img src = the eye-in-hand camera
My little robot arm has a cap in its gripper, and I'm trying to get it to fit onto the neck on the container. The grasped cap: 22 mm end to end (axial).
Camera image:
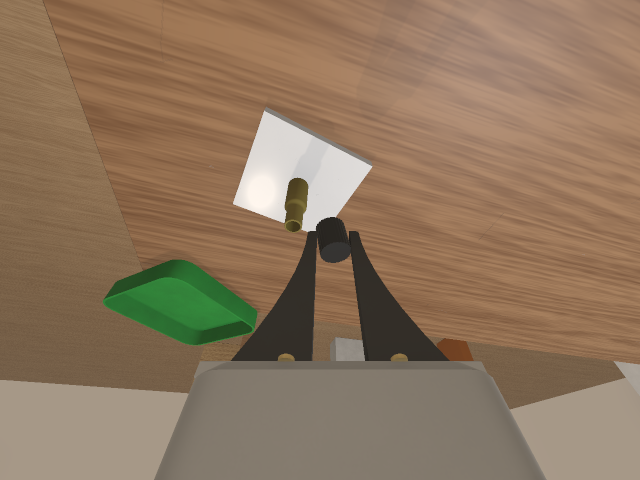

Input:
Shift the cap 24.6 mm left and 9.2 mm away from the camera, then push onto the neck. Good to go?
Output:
Not yet. Swing the cap's tail end 9° left, pivoting on its leading end. Then make that move, and push it straight on.
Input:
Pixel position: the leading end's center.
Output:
[330, 227]
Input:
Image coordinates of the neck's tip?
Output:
[293, 226]
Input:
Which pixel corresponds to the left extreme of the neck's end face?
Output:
[284, 226]
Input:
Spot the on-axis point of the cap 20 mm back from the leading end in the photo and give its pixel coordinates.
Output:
[335, 251]
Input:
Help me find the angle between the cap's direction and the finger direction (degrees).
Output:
14°
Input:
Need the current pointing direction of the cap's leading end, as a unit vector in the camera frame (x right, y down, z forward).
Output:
[-0.14, -0.72, 0.68]
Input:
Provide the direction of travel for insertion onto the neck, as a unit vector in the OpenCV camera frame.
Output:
[0.00, -0.72, 0.70]
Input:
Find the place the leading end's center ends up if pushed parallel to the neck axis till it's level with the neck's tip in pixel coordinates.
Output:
[329, 218]
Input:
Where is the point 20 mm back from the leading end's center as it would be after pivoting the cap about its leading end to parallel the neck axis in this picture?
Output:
[330, 251]
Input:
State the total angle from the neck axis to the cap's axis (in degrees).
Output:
9°
